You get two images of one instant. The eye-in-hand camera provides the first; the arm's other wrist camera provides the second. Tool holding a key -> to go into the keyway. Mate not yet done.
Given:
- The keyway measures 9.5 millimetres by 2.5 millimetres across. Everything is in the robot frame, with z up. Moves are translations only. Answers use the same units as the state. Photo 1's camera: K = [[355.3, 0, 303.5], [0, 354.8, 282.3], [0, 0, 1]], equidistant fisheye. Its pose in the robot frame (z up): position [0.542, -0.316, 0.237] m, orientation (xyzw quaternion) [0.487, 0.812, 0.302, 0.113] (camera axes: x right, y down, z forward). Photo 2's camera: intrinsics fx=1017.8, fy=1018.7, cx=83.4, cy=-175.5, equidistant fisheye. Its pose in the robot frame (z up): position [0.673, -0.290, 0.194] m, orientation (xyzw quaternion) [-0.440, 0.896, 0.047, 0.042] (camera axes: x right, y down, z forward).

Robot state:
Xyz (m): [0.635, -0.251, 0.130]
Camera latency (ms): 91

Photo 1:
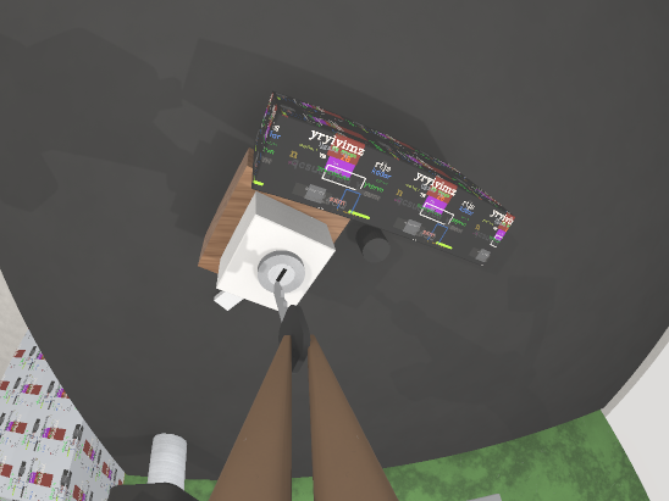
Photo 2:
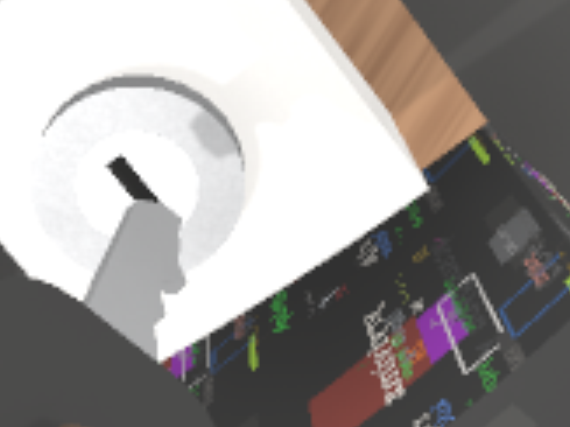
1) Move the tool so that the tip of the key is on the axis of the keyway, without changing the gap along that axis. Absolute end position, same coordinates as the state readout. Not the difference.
[0.636, -0.247, 0.130]
